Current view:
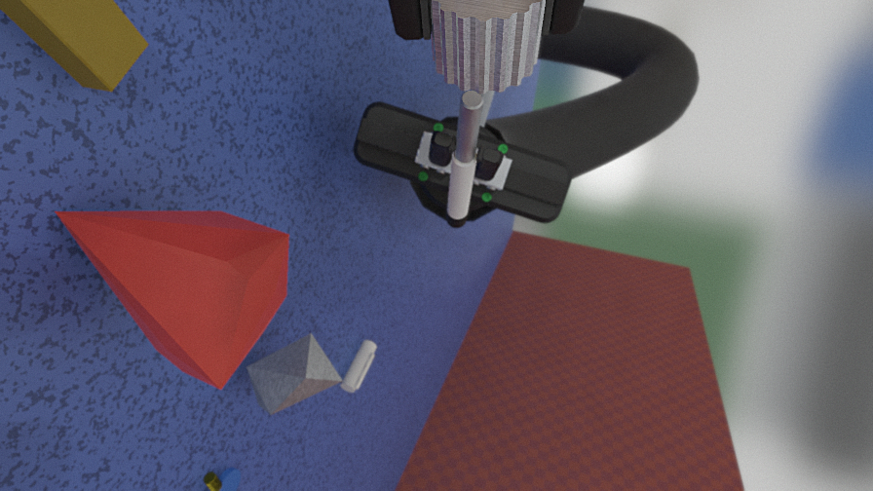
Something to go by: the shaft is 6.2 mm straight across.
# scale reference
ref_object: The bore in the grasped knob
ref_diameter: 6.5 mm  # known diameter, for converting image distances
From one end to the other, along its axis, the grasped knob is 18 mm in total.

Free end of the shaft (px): (472, 98)
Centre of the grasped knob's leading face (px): (484, 57)
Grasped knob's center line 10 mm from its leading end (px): (485, 18)
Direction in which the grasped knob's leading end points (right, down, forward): [0.05, 0.51, 0.86]
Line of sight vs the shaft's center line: 40°
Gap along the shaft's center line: 14.7 mm
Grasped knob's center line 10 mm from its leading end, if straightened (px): (489, 22)
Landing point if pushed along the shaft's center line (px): (478, 98)
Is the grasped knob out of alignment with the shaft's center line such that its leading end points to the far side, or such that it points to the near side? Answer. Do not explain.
Near side
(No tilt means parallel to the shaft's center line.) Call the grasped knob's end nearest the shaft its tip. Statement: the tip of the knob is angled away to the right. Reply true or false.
true
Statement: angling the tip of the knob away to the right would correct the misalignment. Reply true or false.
false
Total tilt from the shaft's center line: 9°
